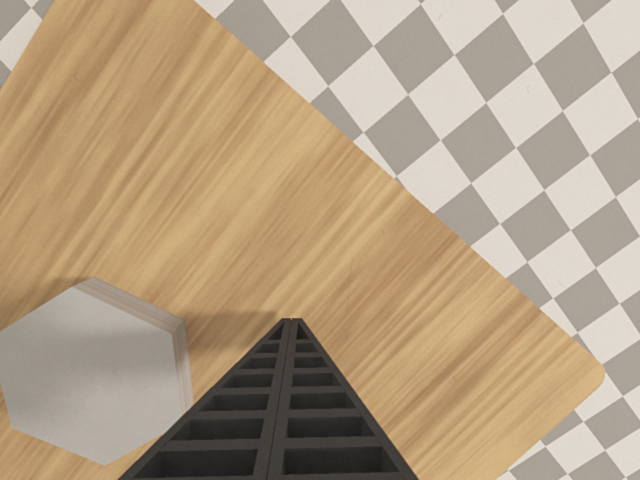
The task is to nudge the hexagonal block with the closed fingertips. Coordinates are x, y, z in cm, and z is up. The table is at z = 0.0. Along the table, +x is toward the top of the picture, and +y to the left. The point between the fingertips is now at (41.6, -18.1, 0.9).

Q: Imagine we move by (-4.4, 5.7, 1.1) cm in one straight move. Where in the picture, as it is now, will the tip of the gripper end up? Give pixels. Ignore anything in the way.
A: (163, 441)

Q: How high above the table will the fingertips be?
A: 2.0 cm

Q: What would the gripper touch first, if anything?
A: Nothing

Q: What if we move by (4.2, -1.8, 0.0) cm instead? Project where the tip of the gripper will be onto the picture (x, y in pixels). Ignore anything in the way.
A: (333, 244)

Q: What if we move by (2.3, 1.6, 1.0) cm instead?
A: (250, 296)
